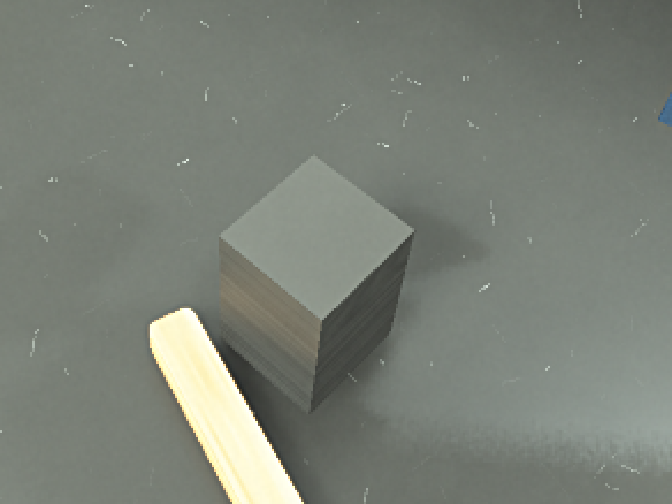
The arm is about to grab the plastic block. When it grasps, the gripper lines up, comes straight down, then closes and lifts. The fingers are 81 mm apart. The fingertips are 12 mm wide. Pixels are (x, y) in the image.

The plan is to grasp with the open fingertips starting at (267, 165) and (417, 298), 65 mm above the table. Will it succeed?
Yes
